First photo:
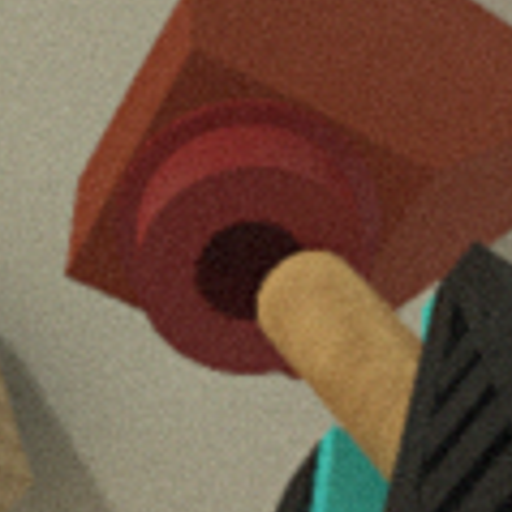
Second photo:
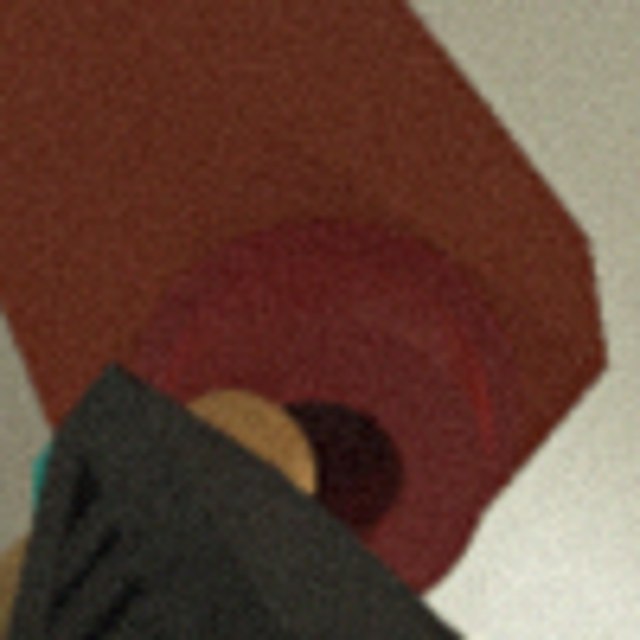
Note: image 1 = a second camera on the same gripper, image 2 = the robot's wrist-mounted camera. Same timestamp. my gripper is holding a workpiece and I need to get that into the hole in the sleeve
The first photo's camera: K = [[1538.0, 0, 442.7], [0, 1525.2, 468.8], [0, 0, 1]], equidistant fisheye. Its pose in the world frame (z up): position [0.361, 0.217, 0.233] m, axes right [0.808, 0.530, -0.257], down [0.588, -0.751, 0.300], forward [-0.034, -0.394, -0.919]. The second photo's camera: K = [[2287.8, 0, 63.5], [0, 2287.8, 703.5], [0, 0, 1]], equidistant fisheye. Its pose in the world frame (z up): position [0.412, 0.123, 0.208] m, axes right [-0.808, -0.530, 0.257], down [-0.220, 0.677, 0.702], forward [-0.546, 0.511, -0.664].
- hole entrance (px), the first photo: [253, 274]
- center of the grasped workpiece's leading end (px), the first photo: [307, 299]
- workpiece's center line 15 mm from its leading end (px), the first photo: [386, 387]
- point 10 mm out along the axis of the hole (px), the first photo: [260, 330]
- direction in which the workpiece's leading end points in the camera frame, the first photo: [-0.46, -0.52, 0.72]
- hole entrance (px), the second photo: [317, 476]
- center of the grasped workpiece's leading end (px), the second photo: [239, 466]
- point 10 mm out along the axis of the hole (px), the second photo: [305, 559]
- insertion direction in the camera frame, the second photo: [0.16, -0.51, 0.84]
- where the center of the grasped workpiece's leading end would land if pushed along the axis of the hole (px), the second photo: [244, 447]
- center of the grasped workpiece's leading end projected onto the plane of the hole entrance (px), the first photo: [304, 286]
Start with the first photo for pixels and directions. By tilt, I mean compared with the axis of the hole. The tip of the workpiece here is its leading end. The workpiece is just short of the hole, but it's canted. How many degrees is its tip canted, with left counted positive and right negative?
+18°
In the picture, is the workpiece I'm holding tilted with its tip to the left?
Yes
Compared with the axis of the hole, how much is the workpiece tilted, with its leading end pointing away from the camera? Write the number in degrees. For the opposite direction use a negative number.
-4
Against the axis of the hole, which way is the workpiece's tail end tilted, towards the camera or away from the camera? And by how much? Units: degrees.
away, 4°
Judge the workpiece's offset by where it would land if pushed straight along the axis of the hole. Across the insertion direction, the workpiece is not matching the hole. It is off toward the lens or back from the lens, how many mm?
Back from the lens, 2 mm.
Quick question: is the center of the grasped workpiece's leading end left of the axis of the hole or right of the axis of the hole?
right
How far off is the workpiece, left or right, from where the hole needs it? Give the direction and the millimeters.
4 mm right
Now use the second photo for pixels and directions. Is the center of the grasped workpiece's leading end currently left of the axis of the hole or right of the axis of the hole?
left
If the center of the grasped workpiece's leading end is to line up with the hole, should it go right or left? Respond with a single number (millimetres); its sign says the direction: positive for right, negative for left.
4
